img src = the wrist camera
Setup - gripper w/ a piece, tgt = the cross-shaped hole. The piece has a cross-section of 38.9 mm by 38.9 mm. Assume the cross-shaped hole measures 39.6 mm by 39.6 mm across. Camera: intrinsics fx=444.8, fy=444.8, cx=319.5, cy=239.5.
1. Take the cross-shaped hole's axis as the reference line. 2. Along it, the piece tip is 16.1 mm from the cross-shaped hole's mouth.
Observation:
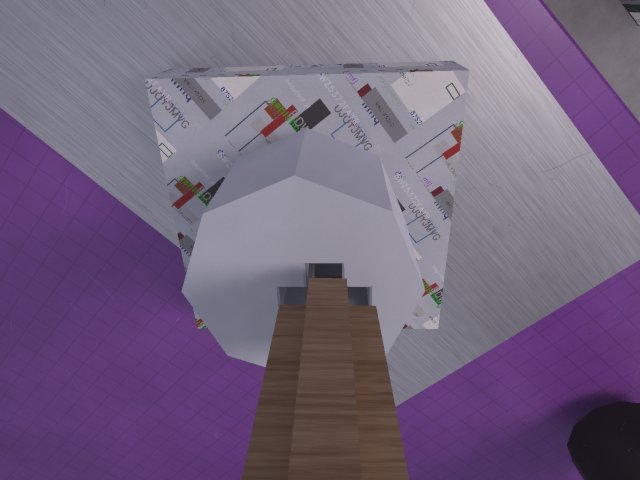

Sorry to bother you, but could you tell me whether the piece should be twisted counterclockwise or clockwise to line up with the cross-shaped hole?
Counterclockwise
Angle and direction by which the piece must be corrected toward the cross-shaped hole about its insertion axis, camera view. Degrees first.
2° counterclockwise
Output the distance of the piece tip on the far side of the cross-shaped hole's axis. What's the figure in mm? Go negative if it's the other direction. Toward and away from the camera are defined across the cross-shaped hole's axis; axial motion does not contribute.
-3
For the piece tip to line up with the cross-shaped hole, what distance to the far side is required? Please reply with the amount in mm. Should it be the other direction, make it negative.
3
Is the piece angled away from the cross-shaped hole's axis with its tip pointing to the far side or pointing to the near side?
far side
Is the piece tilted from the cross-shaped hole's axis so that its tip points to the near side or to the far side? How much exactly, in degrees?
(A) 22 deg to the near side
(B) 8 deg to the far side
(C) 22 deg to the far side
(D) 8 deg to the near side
B
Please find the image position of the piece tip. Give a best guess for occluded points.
[327, 321]
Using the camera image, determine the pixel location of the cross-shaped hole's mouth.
[324, 302]
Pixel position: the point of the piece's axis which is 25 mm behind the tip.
[327, 358]
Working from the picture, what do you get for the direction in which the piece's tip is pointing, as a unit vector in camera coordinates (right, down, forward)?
[0.02, -0.36, 0.93]
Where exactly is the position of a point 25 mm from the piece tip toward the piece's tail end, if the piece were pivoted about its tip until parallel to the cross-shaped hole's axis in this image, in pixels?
[325, 365]
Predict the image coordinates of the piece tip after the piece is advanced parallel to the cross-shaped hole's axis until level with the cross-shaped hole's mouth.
[328, 297]
